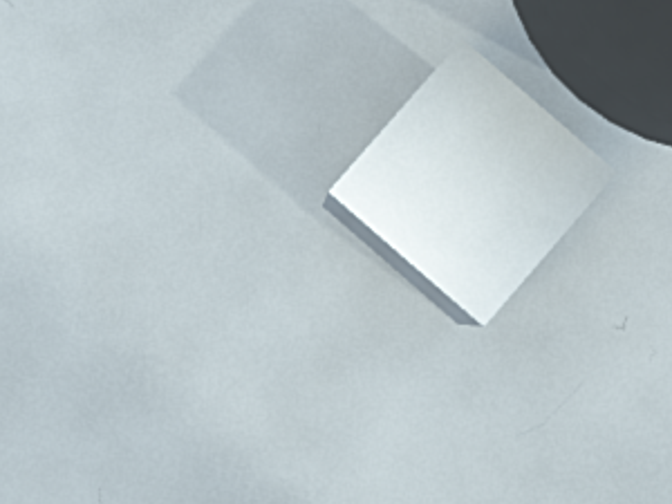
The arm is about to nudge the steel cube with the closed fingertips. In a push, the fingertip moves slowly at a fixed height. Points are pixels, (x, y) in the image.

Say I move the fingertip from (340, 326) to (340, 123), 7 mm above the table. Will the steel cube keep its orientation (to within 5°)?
No
